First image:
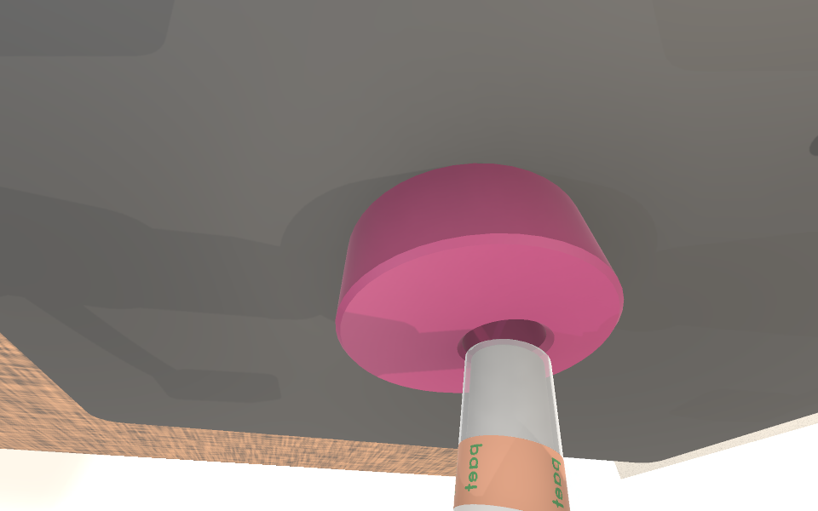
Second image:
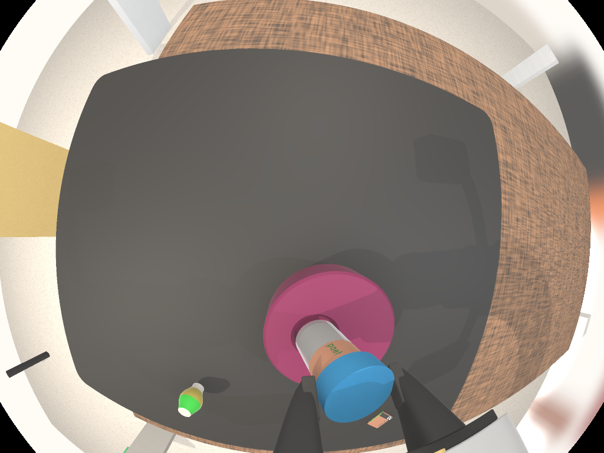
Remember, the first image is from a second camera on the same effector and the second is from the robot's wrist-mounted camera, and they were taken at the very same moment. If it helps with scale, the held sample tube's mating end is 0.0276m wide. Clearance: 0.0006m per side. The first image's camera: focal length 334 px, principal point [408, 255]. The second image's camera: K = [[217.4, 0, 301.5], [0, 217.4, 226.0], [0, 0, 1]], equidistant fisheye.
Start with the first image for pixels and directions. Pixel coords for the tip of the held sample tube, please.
[506, 360]

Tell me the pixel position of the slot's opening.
[504, 345]

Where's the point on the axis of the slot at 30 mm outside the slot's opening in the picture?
[526, 442]

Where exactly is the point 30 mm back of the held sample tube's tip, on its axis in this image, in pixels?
[508, 458]

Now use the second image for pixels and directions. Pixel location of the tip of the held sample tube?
[316, 338]

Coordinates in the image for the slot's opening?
[315, 336]

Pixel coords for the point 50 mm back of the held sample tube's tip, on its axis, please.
[351, 384]

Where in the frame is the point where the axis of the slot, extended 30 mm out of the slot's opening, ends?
[322, 360]

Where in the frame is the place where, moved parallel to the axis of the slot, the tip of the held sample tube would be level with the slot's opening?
[315, 334]

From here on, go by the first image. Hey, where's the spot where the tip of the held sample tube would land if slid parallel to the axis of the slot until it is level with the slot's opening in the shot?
[503, 347]

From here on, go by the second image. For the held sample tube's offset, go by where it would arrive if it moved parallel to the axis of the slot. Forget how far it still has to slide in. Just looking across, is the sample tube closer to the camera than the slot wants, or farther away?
closer

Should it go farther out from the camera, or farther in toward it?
Farther out from the camera, 1.1 mm.

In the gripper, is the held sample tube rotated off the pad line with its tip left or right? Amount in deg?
left, 11°

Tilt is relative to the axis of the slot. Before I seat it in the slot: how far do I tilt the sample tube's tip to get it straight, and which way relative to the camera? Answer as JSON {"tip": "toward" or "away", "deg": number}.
{"tip": "away", "deg": 3}

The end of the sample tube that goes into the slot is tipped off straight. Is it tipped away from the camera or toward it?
toward

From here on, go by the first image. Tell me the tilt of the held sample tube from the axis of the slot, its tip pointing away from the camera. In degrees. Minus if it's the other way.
6

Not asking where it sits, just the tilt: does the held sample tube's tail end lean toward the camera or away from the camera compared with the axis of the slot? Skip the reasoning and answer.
toward
